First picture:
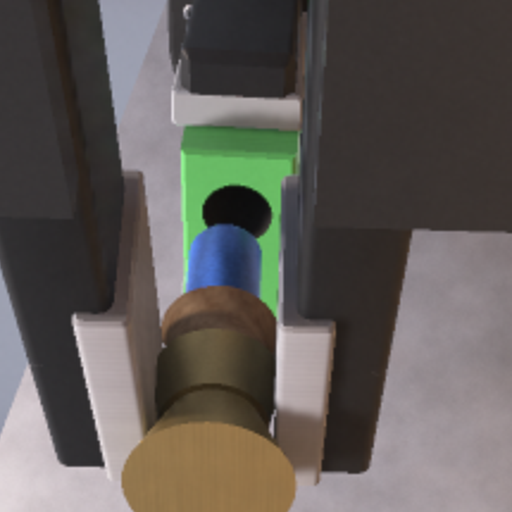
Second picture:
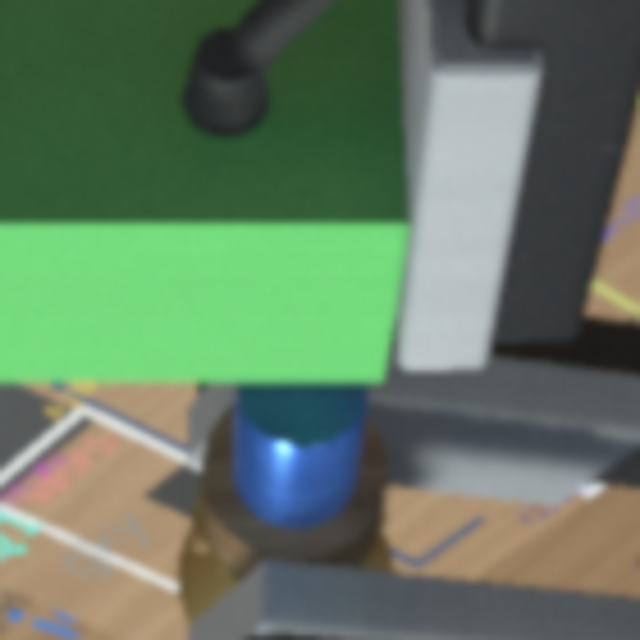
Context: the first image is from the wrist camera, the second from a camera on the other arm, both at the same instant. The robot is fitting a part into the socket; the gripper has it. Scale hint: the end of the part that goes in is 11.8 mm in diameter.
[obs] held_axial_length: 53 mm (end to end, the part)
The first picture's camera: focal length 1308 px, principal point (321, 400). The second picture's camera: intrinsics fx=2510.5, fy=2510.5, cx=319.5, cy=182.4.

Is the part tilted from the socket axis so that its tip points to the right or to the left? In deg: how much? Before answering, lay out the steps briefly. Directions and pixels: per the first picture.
Tip at (226, 253)
50 mm back along its center line: (210, 472)
If it were straight, that would be at (195, 475)
The difference has a component of 13.9 px to the right
At about 7.47 px/mm, that's 13.9 / 7.47 = 1.9 mm
Its back end leans asin(1.9 / 50) = 2° that way, so its tip points to the left
Final answer: 2° left
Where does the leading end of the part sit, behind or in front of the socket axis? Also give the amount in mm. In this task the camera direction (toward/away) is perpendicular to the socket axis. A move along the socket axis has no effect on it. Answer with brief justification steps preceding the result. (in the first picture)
The first picture: tip at (226, 253), socket at (237, 214)
The second picture: tip at (302, 387), socket at (219, 272)
Let g be the gap along the axis, d the offset away from the first picture's camera, and s the offset to the right in the first picture
s ≈ -1.0 mm
In the first picture it looks 6.4 mm out along the axis: 0.58 g + 0.82 d = 6.4
In the second picture it looks 7.7 mm across the axis (right is positive): -0.99 d - 0.15 s = 7.7
Solving: g = 21.8 mm, d = -7.6 mm
Final answer: 7.6 mm in front
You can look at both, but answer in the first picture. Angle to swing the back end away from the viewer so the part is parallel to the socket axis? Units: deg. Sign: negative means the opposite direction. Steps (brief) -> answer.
If it were straight, the part would be seen about 37° from end-on
It's seen about 36° from end-on
Its back end leans 37 - 36 = 1° toward the viewer, so its tip points away from the viewer
Final answer: 1
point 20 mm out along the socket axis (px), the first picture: (228, 283)
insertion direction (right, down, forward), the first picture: [0.03, -0.68, 0.73]
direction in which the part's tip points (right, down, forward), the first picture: [-0.01, -0.67, 0.74]
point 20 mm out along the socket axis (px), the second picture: (214, 377)
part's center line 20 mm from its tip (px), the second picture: (295, 467)
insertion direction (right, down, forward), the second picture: [0.05, -0.49, -0.87]
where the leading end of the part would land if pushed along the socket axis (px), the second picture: (315, 273)
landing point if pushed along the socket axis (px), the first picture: (236, 178)
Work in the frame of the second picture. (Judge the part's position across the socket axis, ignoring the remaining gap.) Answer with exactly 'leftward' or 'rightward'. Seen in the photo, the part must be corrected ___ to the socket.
leftward
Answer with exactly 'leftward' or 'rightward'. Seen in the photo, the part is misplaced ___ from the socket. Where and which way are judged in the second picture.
rightward
